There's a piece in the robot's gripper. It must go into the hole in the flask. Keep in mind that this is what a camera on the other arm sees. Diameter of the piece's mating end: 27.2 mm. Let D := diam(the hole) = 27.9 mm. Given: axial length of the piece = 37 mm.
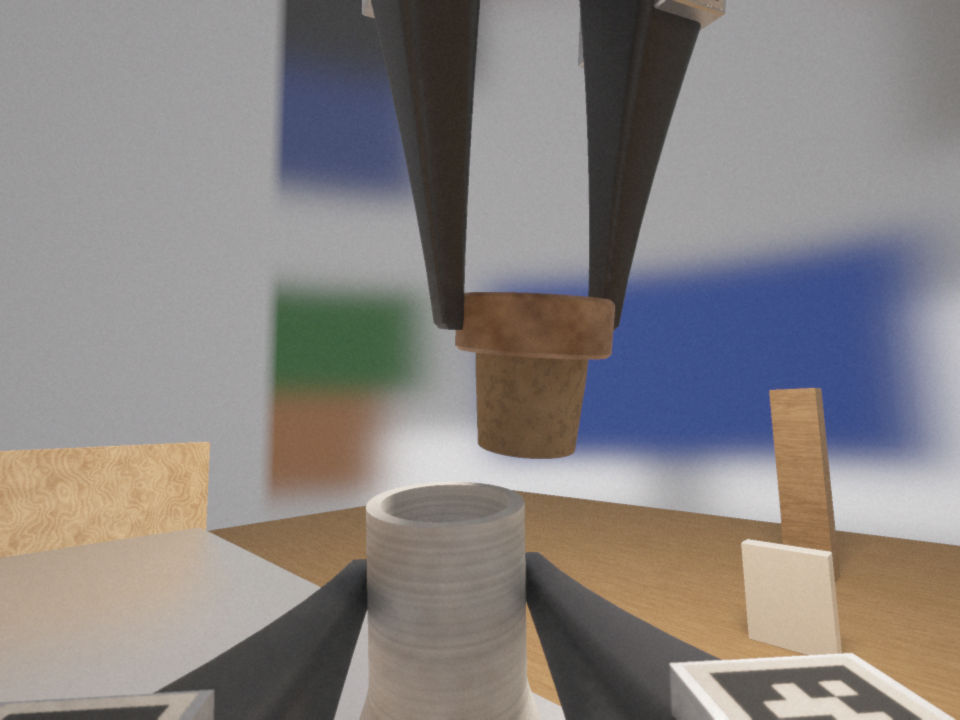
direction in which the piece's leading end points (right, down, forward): [-0.05, 1.00, 0.07]
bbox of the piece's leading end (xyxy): [477, 434, 574, 459]
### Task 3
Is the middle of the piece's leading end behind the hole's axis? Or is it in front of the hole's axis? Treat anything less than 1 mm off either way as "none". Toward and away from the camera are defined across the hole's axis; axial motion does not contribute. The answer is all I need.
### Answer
behind
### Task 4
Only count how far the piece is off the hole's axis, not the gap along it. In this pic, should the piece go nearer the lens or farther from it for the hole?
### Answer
Nearer
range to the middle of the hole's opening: 11.1 cm
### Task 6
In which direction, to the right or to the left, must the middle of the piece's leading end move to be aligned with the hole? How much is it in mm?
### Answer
left, 18.7 mm
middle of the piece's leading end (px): (525, 445)
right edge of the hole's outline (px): (510, 500)
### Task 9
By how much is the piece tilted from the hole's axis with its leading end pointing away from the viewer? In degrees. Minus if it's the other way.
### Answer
4
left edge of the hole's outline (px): (381, 501)
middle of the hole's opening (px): (445, 500)
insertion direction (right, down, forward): [0.02, 1.00, 0.00]
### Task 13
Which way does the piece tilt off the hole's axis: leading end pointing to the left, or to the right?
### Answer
left
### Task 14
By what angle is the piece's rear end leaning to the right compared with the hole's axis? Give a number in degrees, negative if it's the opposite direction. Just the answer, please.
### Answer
4
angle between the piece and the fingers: 2°
